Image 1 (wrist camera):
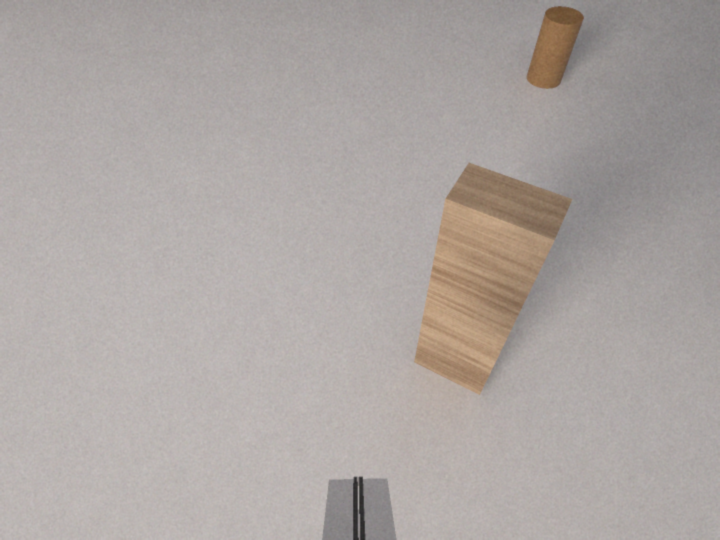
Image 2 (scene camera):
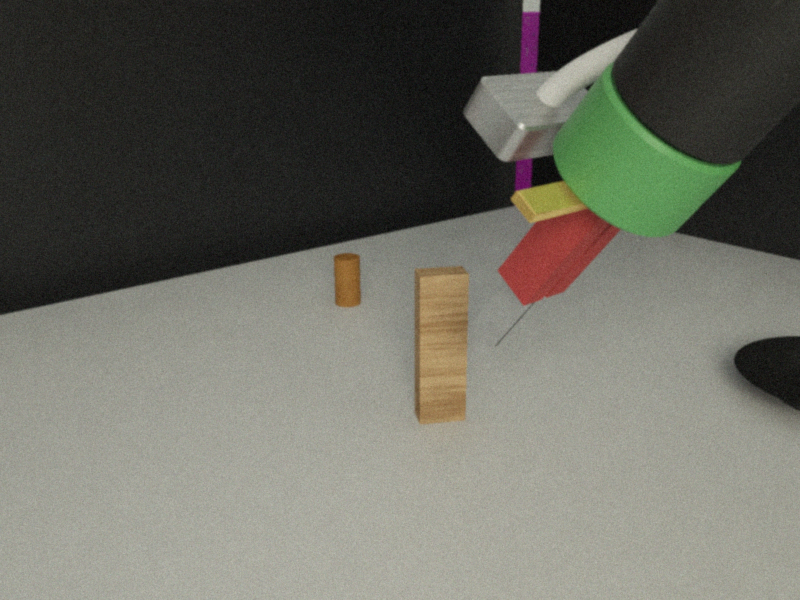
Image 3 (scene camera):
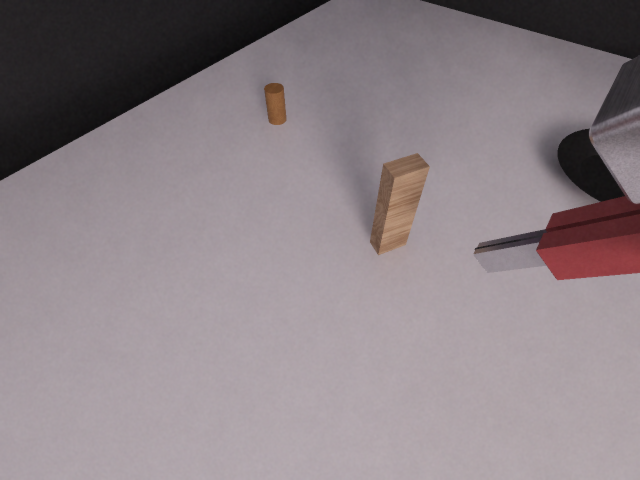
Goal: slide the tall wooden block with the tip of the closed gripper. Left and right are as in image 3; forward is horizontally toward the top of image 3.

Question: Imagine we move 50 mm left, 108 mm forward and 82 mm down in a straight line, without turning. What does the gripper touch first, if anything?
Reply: The tall wooden block
